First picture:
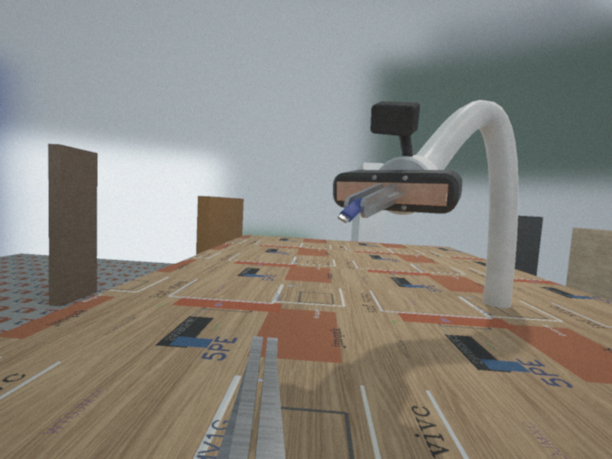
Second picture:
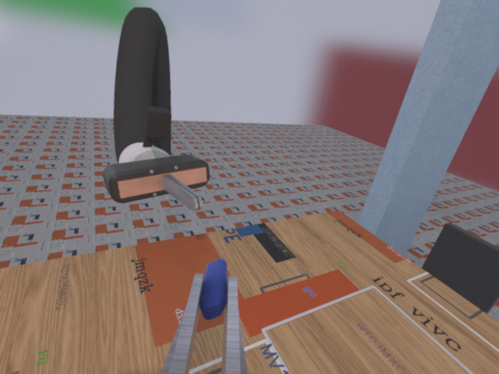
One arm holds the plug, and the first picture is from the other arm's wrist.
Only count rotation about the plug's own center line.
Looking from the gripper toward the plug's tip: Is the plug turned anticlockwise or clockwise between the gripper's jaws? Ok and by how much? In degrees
Anticlockwise, 29 deg

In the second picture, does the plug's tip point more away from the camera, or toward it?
Away
